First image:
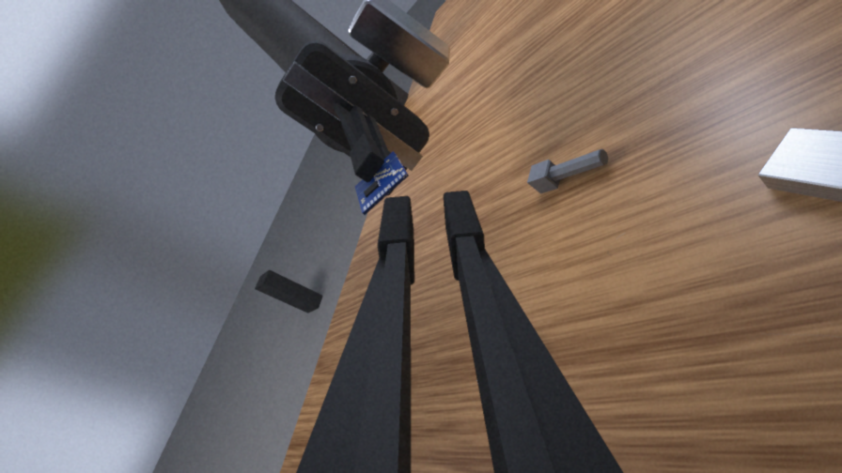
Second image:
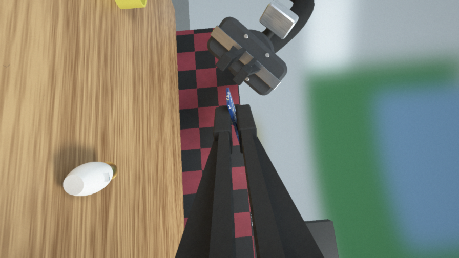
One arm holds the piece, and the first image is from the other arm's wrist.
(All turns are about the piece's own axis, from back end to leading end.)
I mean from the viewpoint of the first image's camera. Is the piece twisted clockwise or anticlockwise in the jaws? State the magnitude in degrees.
11° clockwise
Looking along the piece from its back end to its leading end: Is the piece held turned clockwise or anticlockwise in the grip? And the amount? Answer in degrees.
11° anticlockwise
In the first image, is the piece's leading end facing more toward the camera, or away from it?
toward
